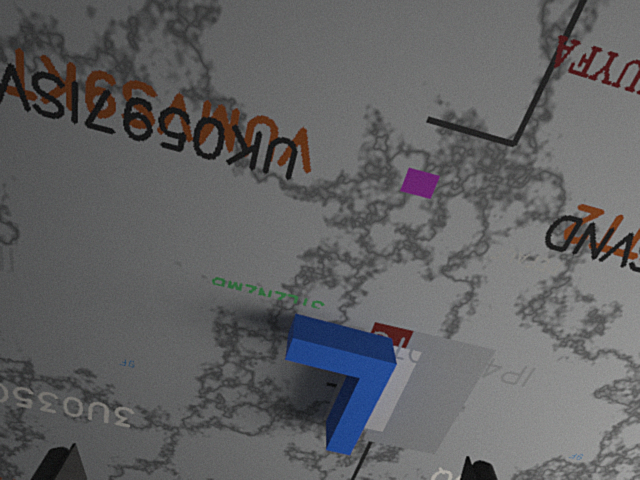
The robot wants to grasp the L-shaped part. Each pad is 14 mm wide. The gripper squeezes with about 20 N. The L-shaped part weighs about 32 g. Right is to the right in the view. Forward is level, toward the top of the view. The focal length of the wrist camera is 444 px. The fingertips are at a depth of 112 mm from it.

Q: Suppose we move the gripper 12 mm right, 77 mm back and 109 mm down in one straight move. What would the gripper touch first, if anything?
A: Nothing
